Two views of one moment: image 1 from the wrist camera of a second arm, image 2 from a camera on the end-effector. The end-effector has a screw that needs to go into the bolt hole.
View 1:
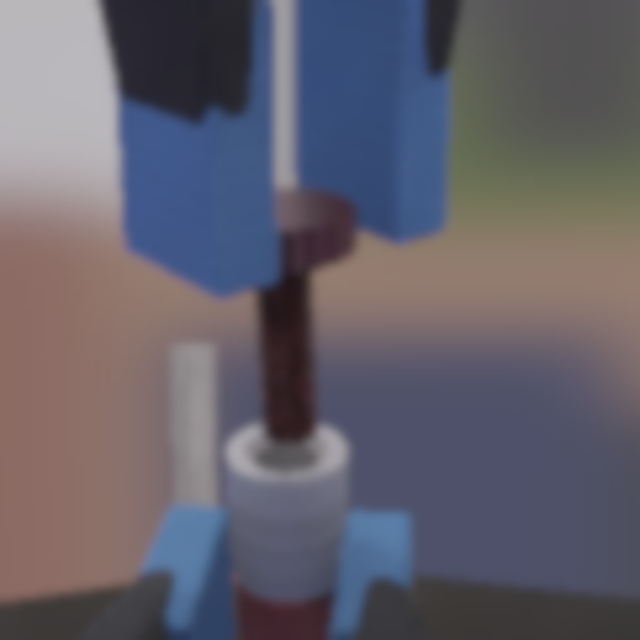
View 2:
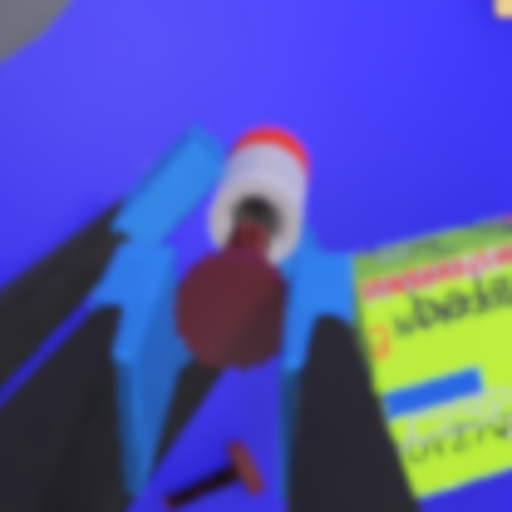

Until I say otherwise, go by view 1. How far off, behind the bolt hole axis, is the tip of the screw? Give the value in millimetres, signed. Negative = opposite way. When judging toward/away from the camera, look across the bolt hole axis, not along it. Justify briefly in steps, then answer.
View 1: tip at (290, 433), bolt hole at (286, 450)
View 2: tip at (249, 241), bolt hole at (254, 223)
Let g be the gap along the axis, d the offset away from view 1's camera, and s the offset to the right in view 1
s ≈ 0.5 mm
In view 1 it looks 1.7 mm out along the axis: 0.87 g + 0.5 d = 1.7
In view 2 it looks 2.5 mm out along the axis: 0.39 g - 0.83 d + 0.39 s = 2.5
Solving: g = 2.8 mm, d = -1.5 mm
So: -1.5

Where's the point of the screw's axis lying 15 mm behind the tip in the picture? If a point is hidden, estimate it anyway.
(284, 297)

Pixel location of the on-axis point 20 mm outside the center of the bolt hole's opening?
(281, 273)

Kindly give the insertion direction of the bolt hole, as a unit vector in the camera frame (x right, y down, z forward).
[-0.02, 0.91, 0.40]

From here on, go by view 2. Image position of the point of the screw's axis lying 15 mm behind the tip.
(239, 285)

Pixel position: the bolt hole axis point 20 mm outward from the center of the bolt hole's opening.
(240, 287)

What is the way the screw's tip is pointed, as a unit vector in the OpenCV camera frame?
[-0.03, -0.23, 0.97]

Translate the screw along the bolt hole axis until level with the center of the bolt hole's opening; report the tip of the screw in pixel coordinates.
(250, 233)

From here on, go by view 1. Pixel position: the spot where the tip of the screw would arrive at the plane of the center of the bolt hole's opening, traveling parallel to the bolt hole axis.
(290, 456)

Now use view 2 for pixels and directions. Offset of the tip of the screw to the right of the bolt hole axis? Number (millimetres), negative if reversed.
-0.2
